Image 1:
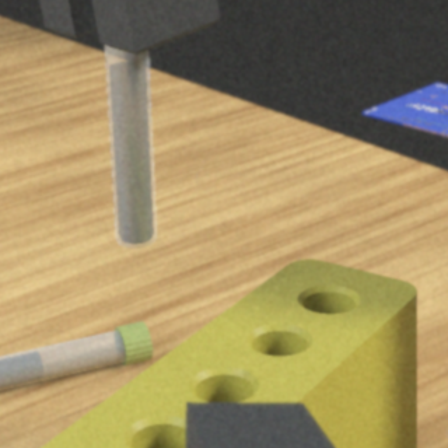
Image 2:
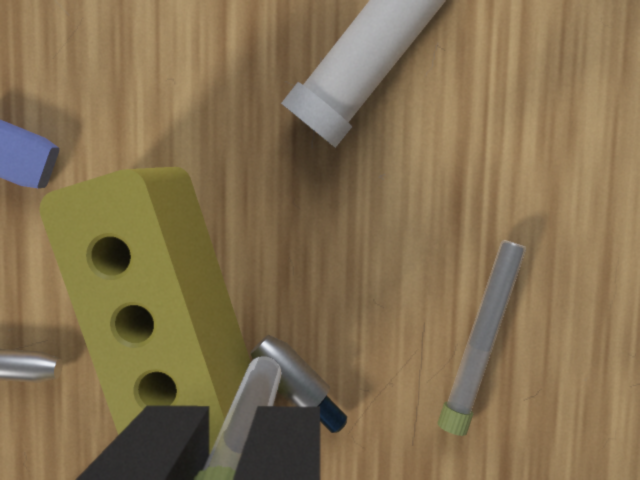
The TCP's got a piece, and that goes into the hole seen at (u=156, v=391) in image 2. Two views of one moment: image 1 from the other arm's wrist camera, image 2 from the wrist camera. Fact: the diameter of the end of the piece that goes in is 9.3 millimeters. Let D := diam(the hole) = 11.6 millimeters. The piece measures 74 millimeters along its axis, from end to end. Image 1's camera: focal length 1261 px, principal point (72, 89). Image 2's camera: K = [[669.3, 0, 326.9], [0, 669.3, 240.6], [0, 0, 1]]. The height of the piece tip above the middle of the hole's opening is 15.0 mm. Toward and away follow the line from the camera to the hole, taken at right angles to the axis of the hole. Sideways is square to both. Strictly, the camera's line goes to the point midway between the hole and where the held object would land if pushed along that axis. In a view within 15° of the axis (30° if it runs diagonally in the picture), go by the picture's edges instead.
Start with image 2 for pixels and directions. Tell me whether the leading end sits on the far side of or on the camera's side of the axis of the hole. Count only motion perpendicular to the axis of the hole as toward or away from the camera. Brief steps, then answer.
Image 2: leading end at (264, 371), hole at (156, 391)
Image 1: leading end at (136, 240), hole at (279, 339)
Let g be the gap along the axis, d the offset away from image 2's camera, and s the offset to the right in image 2
s ≈ 23.7 mm
In image 2 it looks -20.9 mm out along the axis: 0.42 g + 0.9 d - 0.12 s = -20.9
In image 1 it looks 22.0 mm out along the axis: 0.87 g + 0.09 d + 0.48 s = 22.0
Solving: g = 15.0 mm, d = -27.1 mm
Final answer: camera's side

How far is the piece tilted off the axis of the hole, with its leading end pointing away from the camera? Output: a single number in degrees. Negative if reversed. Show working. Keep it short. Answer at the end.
Leading end at (264, 371)
50 mm back along its center line: (234, 455)
If it were straight, that would be at (236, 451)
The difference has a component of 4.6 px away from the camera
At about 4.81 px/mm, that's 4.6 / 4.81 = 1.0 mm
Its back end leans asin(1.0 / 50) = 1° that way, so its leading end points towards the camera
Final answer: -1

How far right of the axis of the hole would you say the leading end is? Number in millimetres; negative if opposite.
+23.7
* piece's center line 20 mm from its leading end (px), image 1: (132, 157)
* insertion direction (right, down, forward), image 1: [0.08, 0.95, 0.30]
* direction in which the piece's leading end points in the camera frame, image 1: [0.06, 0.95, 0.30]
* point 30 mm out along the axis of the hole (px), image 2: (124, 432)
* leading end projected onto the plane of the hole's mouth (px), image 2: (270, 355)
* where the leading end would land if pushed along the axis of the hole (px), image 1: (141, 300)

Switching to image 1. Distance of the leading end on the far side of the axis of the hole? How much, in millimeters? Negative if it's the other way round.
+20.1

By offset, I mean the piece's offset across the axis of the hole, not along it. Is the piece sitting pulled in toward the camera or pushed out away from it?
Pushed out away from the camera, 20.1 mm.
